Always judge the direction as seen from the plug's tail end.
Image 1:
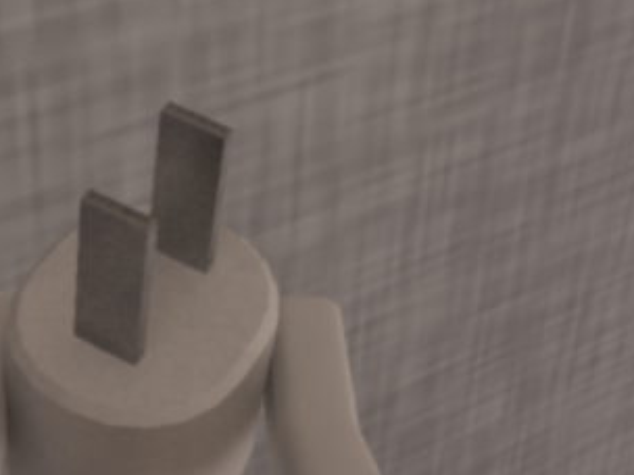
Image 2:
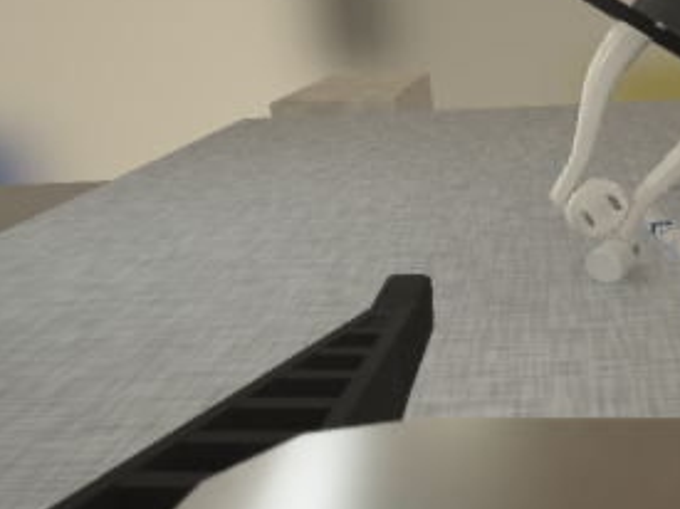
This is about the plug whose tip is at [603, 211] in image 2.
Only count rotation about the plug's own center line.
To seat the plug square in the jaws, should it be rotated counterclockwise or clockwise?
Clockwise
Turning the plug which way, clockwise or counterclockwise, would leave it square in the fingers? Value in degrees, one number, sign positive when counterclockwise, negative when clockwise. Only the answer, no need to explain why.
-30
